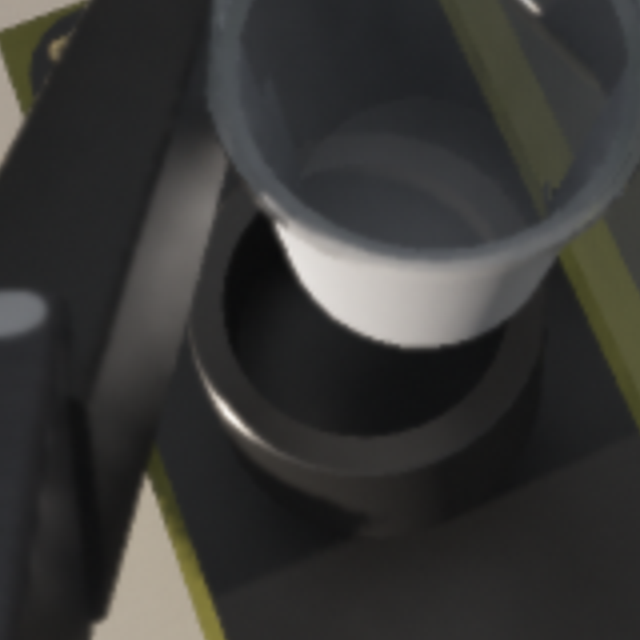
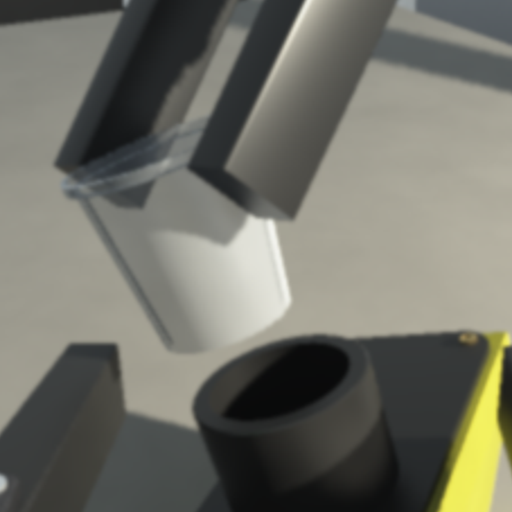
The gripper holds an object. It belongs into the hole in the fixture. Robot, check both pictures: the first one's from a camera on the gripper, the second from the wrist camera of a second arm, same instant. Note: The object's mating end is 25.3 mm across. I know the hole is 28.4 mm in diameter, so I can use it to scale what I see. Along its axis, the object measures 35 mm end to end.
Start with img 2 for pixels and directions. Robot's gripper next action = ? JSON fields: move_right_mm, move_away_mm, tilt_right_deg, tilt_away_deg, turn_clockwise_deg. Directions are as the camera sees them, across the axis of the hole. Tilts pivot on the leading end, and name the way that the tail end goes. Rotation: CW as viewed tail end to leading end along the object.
{"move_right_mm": 5.7, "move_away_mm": -3.1, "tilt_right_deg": 2, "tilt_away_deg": -3, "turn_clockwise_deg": 0}
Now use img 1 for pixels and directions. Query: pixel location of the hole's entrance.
(365, 295)
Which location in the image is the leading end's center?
(420, 215)
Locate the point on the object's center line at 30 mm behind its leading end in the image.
(431, 78)
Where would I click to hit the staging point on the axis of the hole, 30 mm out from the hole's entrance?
(346, 179)
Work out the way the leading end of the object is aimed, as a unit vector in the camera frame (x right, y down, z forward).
[0.00, 0.45, 0.89]
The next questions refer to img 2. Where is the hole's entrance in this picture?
(278, 379)
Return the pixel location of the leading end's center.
(226, 320)
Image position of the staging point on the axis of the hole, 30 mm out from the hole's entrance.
(231, 237)
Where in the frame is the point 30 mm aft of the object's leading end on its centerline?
(167, 171)
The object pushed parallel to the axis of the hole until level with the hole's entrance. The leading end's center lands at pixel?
(248, 382)
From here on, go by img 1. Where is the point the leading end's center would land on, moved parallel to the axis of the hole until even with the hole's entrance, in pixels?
(424, 267)
